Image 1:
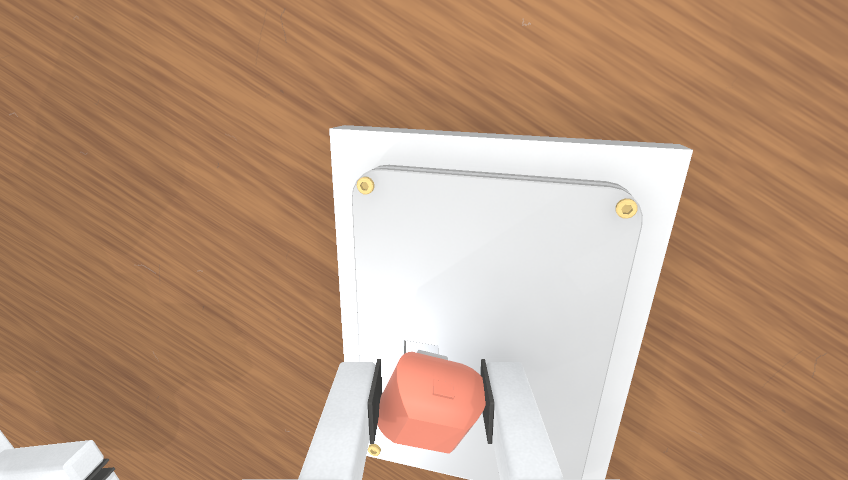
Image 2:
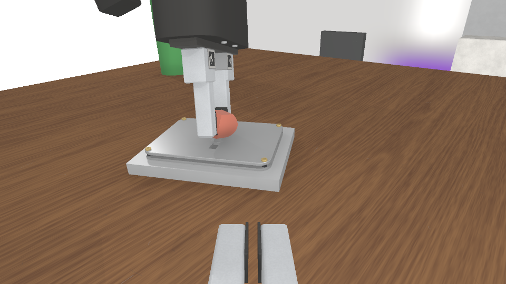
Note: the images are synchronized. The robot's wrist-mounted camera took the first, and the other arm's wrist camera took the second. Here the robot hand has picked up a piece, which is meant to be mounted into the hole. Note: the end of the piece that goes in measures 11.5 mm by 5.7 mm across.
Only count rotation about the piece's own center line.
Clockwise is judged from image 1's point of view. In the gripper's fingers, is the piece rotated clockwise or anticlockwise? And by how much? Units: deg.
20° clockwise
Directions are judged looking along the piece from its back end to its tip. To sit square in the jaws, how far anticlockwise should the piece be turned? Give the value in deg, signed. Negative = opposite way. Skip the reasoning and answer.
20
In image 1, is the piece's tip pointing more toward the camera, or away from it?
away
